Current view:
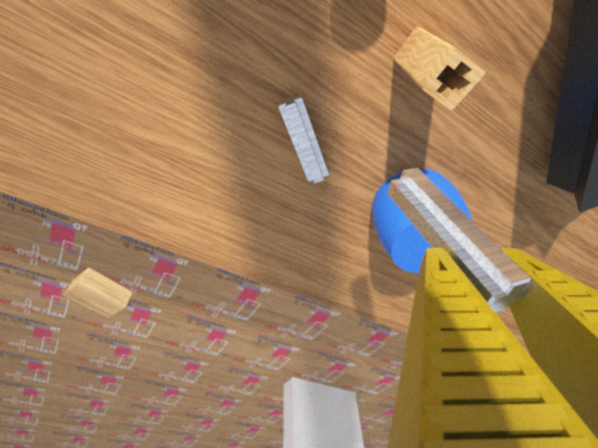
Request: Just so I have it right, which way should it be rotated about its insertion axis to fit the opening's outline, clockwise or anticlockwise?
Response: Clockwise

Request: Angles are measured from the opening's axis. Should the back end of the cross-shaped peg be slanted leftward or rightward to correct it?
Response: It should be slanted leftward.

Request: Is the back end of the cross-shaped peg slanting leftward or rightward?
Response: It slants rightward.

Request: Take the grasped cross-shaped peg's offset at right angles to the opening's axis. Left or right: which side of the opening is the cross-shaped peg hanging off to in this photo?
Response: left

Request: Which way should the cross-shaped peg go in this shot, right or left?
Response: It should go right.

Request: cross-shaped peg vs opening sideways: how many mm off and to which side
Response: 21 mm, left

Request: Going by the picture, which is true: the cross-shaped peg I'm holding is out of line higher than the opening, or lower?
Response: lower

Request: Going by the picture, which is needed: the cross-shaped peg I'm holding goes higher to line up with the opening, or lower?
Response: higher

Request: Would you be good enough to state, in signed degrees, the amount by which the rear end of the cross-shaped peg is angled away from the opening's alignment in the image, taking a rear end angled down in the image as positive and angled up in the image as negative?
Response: +3°

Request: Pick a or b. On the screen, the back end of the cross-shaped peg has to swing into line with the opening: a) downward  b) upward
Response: b

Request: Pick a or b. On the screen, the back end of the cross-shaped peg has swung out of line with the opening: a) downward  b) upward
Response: a
